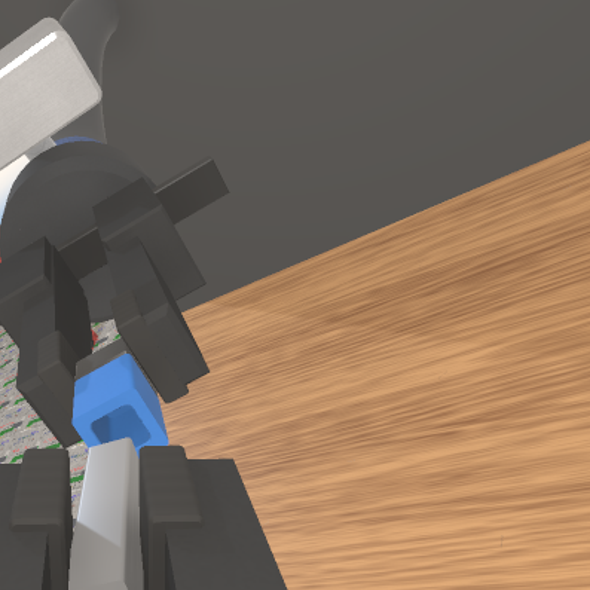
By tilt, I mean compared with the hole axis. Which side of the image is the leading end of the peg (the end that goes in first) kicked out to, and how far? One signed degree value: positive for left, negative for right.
-5°
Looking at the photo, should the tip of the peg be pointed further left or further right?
It should be pointed further left.
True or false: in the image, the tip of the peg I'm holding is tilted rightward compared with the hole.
True
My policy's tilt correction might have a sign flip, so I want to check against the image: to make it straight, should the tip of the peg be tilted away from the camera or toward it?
The tip should be tilted toward the camera.
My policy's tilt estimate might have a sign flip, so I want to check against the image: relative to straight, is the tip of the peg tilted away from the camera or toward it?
The tip is tilted away from the camera.
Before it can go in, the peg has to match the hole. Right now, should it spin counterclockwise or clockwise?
counterclockwise
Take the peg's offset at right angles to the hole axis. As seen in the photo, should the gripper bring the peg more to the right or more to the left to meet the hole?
It should bring it more to the right.
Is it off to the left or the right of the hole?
left
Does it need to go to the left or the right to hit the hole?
right
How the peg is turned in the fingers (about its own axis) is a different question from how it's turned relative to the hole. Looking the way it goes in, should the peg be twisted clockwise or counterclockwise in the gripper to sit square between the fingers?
It should be twisted clockwise in the gripper.
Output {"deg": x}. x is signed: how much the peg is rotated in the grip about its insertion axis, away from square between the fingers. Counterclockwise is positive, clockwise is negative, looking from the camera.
{"deg": 18}
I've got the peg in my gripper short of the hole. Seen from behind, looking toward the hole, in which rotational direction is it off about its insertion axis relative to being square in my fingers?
Counter-clockwise
